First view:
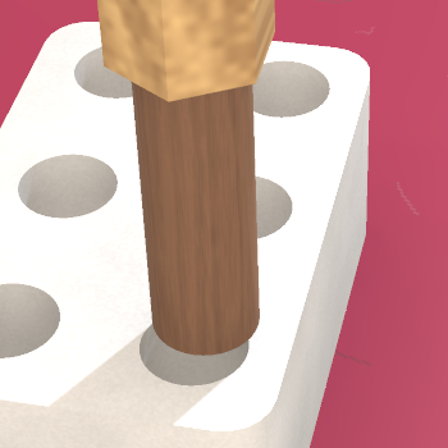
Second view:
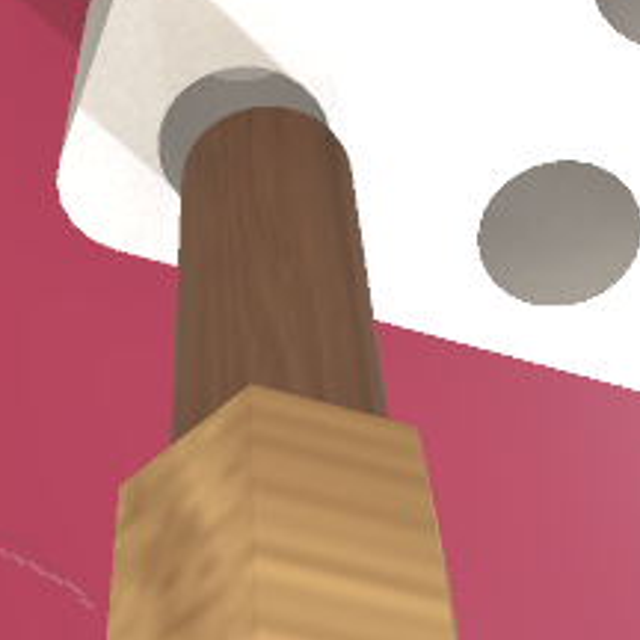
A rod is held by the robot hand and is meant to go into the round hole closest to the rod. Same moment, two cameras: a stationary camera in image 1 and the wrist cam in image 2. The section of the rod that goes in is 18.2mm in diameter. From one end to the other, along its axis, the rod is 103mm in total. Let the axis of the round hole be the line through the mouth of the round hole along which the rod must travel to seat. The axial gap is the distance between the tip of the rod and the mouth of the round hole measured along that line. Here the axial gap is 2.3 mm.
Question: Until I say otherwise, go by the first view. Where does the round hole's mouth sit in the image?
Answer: (194, 346)
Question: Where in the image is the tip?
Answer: (206, 325)
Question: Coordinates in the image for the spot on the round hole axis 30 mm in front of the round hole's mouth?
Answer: (185, 211)
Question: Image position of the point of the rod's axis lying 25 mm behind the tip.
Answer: (199, 213)
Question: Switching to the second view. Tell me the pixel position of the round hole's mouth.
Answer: (244, 145)
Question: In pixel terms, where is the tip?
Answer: (266, 174)
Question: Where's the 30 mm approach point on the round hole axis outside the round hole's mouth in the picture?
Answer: (249, 294)
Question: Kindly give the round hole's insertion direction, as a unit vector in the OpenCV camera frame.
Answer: [-0.07, -0.34, 0.94]
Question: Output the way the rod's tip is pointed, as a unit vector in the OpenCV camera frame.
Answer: [-0.07, -0.34, 0.94]
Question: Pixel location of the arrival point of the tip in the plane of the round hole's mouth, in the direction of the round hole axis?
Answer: (266, 164)
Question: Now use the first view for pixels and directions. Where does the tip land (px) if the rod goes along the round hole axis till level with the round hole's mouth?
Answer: (207, 335)
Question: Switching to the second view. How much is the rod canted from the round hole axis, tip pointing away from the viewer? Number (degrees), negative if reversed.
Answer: 0
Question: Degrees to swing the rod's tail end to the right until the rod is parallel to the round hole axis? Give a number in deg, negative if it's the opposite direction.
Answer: 0
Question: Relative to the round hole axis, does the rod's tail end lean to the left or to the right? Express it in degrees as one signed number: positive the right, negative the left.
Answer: 0
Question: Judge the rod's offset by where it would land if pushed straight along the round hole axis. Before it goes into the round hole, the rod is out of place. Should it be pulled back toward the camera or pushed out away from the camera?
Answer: Pulled back
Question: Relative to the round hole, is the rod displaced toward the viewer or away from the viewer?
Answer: Away from the viewer
